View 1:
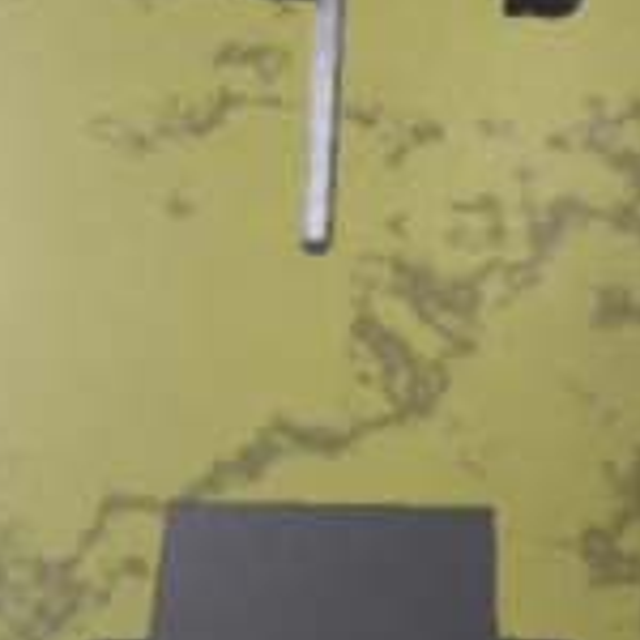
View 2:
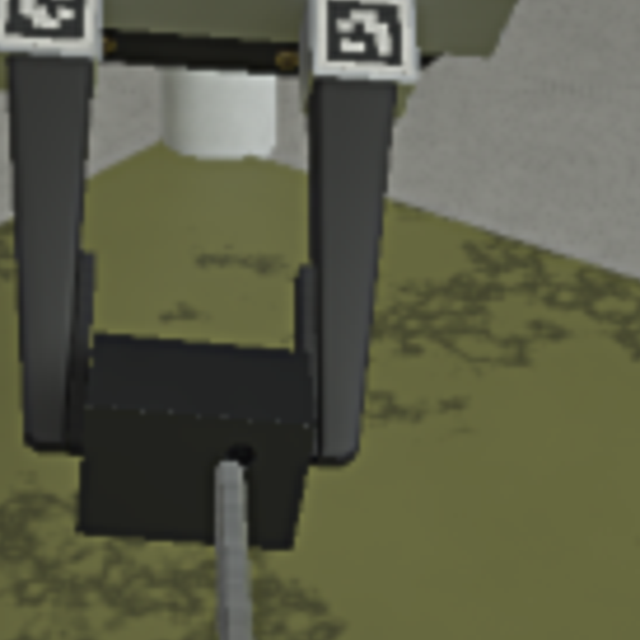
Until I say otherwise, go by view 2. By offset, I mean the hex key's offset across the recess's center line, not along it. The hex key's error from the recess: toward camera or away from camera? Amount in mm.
Toward camera, 16 mm.
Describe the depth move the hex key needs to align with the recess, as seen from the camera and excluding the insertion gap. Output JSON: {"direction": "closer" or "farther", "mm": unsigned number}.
{"direction": "farther", "mm": 16}
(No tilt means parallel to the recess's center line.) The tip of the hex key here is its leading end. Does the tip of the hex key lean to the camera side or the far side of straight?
It leans to the far side, by 3°.
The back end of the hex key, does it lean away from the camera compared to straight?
No
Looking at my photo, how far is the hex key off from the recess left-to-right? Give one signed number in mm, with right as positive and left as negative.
-1 mm
